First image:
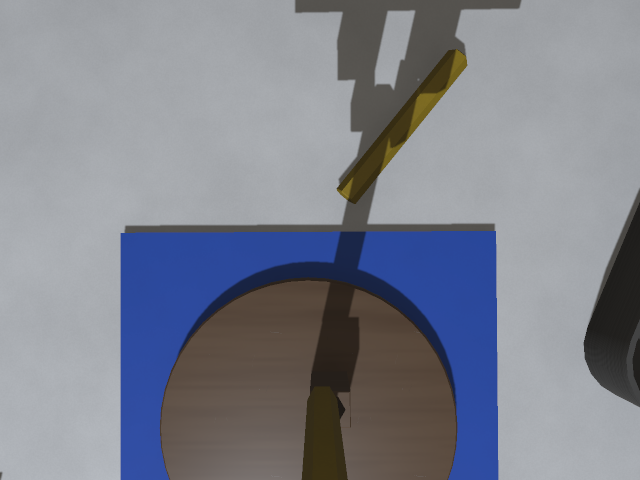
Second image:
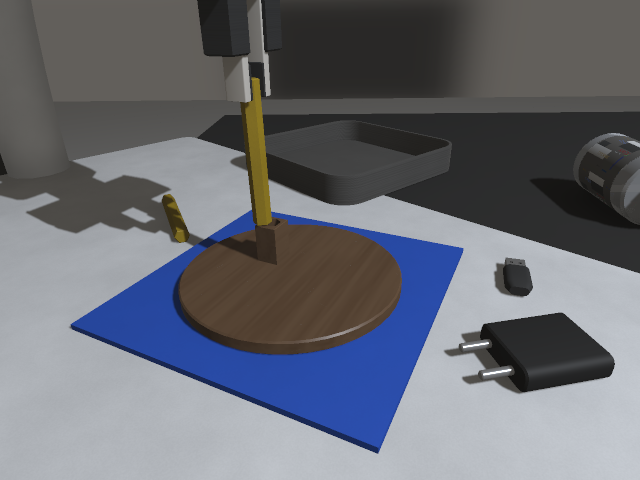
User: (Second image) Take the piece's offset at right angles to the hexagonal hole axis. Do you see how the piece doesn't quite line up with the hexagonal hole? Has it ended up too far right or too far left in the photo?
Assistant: It's ended up too far left.

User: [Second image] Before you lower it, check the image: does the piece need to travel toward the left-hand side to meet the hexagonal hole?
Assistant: No
